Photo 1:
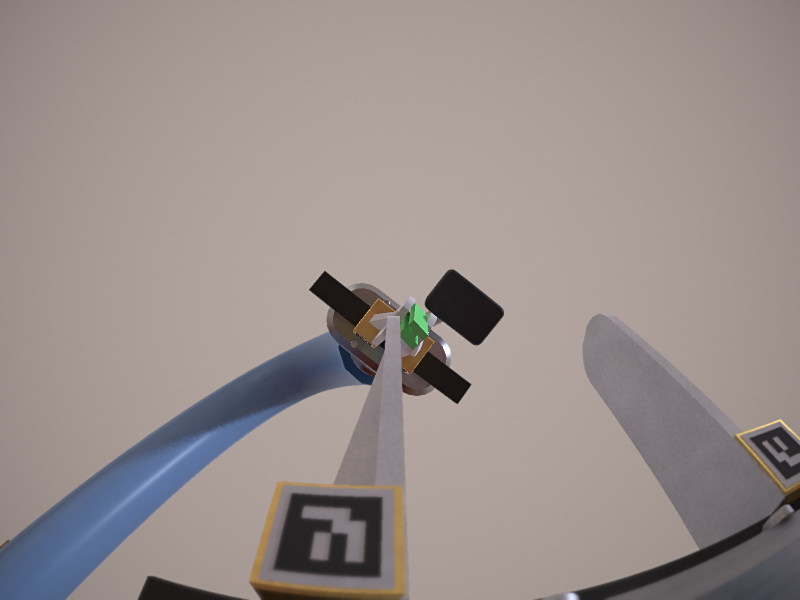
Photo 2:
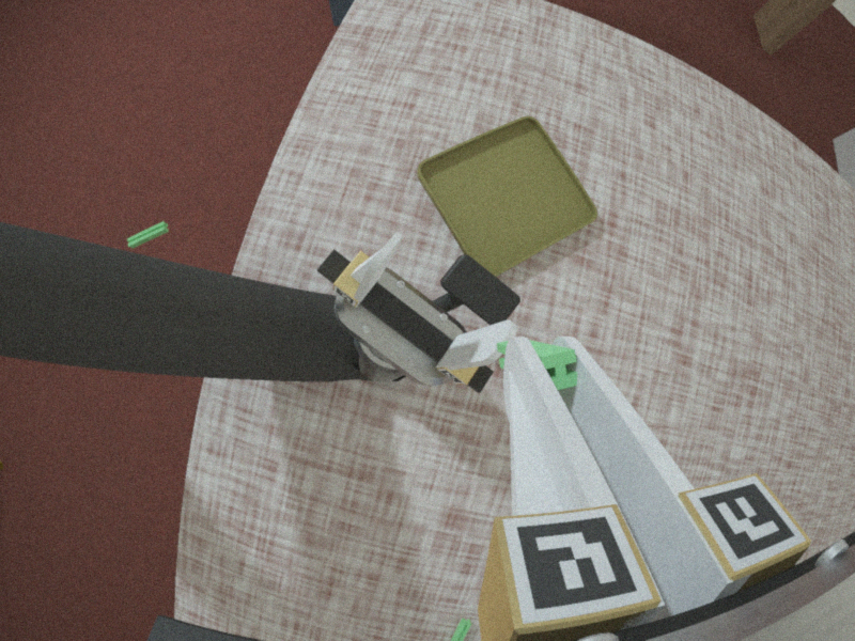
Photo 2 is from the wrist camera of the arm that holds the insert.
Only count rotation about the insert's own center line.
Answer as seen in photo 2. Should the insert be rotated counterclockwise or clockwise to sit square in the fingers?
Clockwise
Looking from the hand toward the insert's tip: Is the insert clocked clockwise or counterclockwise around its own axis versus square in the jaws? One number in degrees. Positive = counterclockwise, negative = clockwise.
+10
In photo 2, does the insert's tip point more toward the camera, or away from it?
Away
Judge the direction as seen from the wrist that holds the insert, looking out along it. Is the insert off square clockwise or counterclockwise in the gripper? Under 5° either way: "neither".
Counterclockwise
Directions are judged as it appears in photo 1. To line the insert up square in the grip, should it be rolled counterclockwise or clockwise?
Counterclockwise
